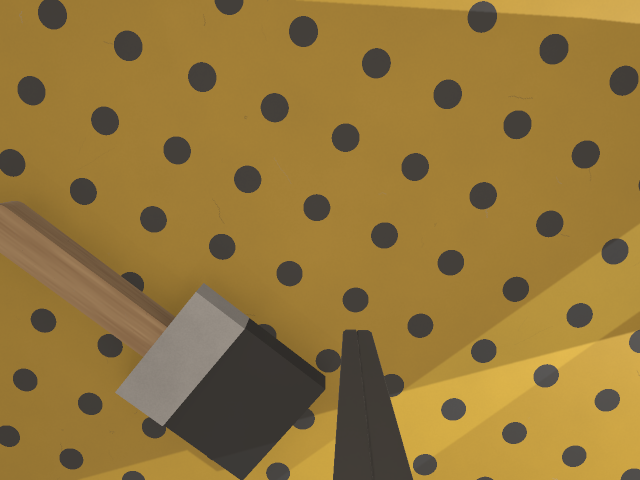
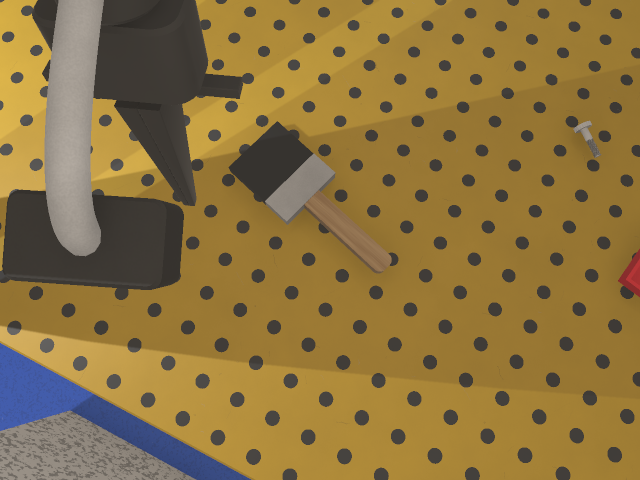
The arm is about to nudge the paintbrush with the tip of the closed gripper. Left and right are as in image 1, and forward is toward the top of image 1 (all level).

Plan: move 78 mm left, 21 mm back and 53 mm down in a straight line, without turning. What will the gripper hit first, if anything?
Nothing
